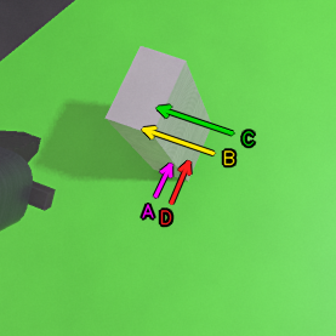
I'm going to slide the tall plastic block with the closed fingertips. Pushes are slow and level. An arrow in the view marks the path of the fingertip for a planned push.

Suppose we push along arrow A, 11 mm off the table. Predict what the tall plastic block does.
It slides along with almost no turn.
